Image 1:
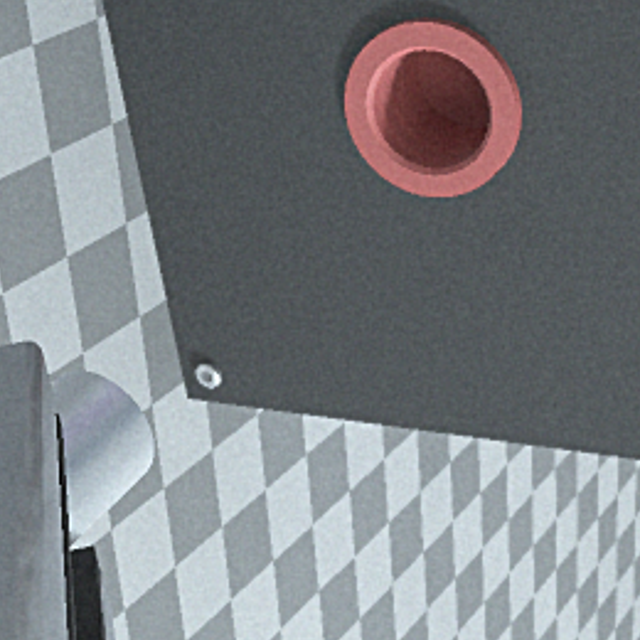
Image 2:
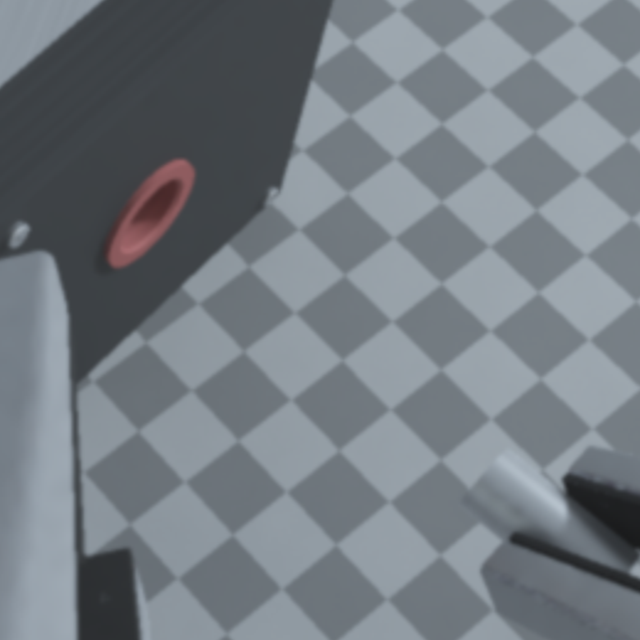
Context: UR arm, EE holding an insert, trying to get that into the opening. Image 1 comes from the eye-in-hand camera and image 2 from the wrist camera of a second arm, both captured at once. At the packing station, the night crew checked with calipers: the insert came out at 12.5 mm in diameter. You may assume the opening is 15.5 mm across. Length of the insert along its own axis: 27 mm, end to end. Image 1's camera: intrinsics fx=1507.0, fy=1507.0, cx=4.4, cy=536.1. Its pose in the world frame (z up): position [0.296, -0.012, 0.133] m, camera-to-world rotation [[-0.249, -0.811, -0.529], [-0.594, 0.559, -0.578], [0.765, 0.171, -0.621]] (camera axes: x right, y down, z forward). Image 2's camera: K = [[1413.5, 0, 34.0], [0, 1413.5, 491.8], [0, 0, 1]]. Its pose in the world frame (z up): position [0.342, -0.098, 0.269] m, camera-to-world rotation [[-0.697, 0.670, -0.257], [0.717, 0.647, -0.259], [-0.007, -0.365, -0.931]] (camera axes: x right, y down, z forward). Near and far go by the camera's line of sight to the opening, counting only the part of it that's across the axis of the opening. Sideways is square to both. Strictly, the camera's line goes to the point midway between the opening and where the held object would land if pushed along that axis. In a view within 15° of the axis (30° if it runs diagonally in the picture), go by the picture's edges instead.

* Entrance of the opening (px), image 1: (427, 112)
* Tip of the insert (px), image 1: (99, 427)
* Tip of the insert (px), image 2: (482, 476)
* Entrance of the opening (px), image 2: (152, 216)
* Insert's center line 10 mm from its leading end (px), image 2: (530, 515)
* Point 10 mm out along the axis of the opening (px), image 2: (192, 249)
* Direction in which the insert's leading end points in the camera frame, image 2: [-0.72, -0.65, 0.26]
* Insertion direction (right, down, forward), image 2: [-0.72, -0.65, 0.26]
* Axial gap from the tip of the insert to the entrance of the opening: 74.7 mm
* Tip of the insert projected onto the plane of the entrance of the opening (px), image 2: (154, 212)
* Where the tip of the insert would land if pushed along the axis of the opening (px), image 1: (433, 117)
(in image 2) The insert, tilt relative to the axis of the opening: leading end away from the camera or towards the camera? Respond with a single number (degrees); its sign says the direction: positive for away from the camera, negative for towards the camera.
0
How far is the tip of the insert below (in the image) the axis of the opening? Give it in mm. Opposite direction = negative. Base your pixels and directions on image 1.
+0.9
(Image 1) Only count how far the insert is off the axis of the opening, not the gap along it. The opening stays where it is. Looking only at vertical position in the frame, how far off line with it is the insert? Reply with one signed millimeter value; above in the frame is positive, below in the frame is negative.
-0.9 mm
